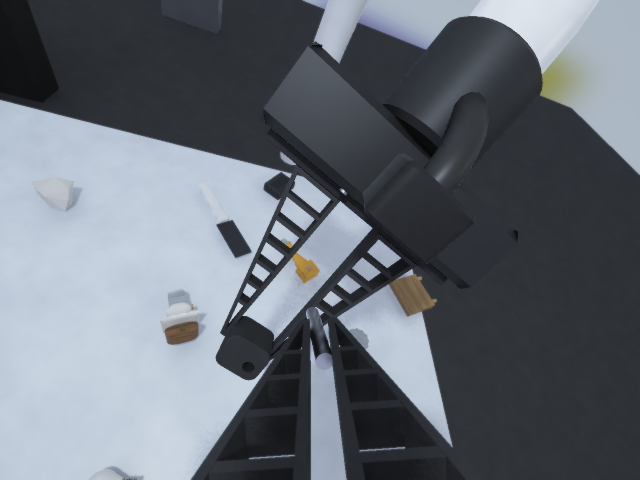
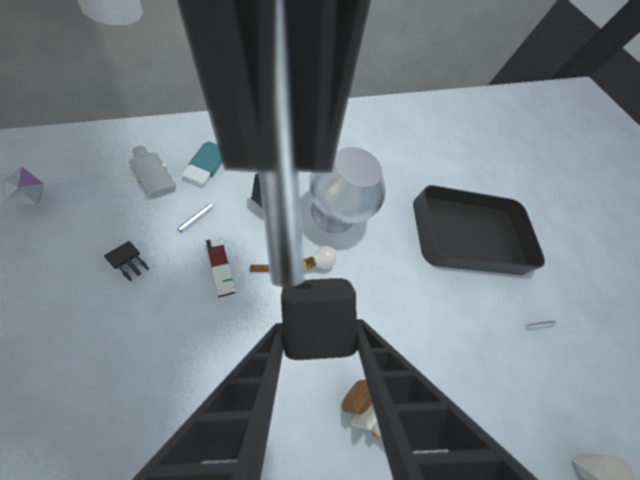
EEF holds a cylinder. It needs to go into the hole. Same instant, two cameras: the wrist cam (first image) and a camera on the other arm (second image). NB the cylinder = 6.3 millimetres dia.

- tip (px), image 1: x=312, y=313
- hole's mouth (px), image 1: x=248, y=367
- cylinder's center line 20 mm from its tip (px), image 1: x=317, y=332
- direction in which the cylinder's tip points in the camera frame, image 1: [-0.12, -0.16, 0.98]
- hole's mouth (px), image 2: x=302, y=285
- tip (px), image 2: x=287, y=279
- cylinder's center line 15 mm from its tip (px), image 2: x=280, y=196
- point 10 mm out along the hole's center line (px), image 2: x=301, y=261
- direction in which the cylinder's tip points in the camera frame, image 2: [0.04, 0.95, 0.32]
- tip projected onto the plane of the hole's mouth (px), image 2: x=294, y=385
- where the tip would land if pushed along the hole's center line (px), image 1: x=312, y=294

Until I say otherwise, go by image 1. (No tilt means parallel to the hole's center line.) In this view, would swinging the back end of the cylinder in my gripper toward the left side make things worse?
No

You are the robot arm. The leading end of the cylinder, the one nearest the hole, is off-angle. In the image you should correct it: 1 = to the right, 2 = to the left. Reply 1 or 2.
1

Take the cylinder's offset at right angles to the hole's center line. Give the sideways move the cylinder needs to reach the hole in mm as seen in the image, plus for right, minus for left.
-28.4 mm

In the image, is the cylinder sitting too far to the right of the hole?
Yes

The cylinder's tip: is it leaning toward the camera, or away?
away

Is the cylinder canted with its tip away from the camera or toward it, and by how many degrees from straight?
Tip away from the camera, 7°

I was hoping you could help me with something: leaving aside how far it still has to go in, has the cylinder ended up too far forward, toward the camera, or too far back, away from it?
forward

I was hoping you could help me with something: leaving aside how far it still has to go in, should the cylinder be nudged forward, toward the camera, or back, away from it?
back
